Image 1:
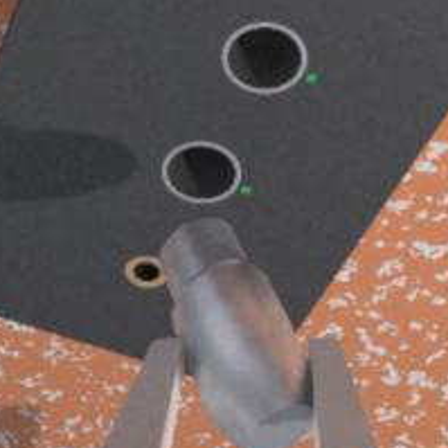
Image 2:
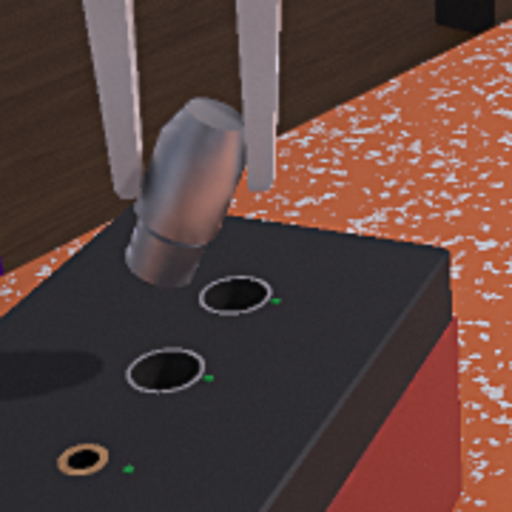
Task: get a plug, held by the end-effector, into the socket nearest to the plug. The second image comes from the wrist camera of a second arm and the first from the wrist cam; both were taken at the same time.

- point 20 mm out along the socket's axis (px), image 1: [191, 249]
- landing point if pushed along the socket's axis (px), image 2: [169, 361]
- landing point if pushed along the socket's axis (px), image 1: [203, 160]
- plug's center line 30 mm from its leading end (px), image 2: [203, 148]
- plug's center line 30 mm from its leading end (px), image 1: [258, 385]
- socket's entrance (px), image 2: [165, 370]
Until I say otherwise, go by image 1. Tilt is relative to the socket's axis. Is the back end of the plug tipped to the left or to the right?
right
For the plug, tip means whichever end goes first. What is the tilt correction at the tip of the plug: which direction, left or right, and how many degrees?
Right, 25°
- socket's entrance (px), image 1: [201, 172]
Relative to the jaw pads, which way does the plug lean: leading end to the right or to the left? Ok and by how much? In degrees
left, 24°
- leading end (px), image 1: [192, 239]
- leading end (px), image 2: [156, 274]
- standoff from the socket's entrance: 20.8 mm
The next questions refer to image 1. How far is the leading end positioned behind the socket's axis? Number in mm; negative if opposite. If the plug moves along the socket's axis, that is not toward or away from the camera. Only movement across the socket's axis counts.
-3.4
